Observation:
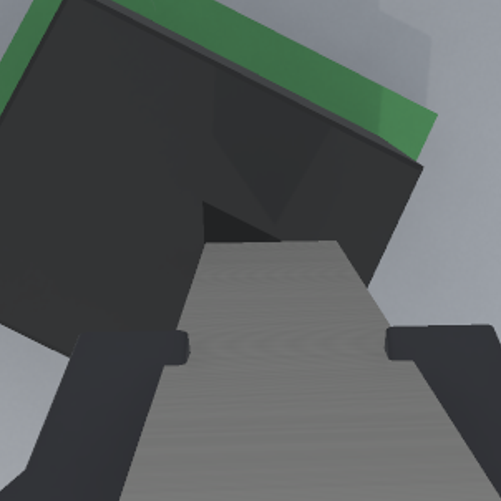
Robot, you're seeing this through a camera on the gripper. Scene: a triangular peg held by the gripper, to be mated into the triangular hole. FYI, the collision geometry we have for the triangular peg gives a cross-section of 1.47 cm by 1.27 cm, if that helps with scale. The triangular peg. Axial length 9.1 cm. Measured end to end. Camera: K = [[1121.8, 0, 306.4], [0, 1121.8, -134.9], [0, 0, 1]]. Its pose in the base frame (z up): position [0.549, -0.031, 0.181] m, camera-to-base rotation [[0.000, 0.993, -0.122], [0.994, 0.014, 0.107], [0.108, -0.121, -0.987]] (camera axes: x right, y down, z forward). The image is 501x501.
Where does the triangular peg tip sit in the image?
[271, 281]
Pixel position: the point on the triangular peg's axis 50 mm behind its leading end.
[284, 393]
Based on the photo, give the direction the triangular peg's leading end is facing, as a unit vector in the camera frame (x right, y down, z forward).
[-0.05, 0.21, 0.98]
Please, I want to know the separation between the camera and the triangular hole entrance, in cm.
14.2 cm
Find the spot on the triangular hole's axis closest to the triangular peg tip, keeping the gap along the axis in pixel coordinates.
[247, 284]
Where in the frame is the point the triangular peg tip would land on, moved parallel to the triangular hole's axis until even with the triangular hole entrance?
[265, 263]
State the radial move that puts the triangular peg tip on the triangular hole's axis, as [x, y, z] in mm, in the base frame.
[0.2, -2.6, 0.0]
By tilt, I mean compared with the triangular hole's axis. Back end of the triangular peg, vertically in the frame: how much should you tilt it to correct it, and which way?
5.1°, down
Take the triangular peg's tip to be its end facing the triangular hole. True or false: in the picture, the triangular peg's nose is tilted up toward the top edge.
False
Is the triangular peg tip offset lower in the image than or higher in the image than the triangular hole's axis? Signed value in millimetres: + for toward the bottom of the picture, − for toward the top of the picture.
-0.2
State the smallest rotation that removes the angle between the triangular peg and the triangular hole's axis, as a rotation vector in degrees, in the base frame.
[-3, 5, 0]
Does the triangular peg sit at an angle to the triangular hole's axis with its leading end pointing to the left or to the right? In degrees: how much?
Right, 3.4°
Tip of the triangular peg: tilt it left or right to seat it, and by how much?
Left by 3.4°
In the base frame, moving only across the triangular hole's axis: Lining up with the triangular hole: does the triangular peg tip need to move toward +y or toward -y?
-y
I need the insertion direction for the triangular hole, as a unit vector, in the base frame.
[0.00, 0.00, -1.00]
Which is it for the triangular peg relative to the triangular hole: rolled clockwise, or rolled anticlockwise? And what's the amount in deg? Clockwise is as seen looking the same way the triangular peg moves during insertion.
Anticlockwise, 27.3°
